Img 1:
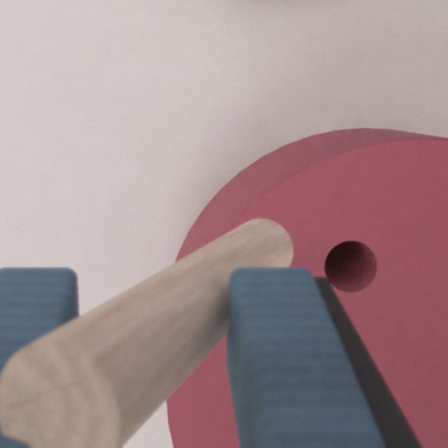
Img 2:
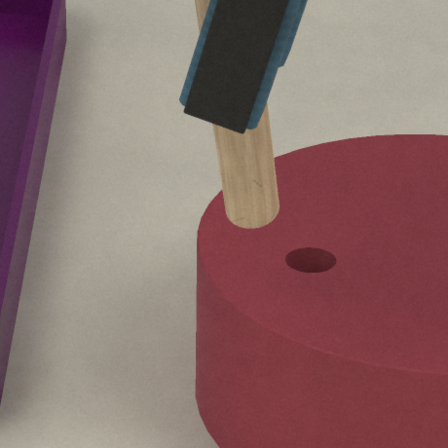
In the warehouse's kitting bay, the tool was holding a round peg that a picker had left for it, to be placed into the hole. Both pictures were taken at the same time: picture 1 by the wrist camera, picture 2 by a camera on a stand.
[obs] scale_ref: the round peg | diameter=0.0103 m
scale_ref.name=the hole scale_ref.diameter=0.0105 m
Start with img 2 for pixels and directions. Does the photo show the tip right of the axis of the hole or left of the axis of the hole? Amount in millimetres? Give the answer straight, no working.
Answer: 11.8 mm left

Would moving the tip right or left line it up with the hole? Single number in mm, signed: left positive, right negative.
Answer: -11.8

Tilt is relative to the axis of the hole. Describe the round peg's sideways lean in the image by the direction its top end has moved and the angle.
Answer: Left, 6°

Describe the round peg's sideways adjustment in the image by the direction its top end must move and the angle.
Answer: Right, 6°

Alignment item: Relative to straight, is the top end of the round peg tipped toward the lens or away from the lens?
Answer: The top end is tipped 21° toward the lens.

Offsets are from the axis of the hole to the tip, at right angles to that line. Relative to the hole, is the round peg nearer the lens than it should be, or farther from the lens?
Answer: Nearer

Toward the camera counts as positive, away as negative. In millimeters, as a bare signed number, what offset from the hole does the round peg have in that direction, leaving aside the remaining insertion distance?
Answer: 19.5
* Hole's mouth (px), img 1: [350, 266]
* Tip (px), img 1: [262, 249]
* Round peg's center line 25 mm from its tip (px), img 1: [220, 282]
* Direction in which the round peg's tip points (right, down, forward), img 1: [0.37, -0.03, 0.93]
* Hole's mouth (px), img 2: [310, 260]
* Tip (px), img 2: [252, 207]
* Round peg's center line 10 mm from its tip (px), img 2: [247, 172]
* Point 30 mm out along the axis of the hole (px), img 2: [316, 127]
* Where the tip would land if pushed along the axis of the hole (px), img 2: [249, 307]
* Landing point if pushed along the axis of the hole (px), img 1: [244, 224]

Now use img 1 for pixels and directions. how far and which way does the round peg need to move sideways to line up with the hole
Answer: 21.2 mm right

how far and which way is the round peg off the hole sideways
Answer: 21.2 mm left
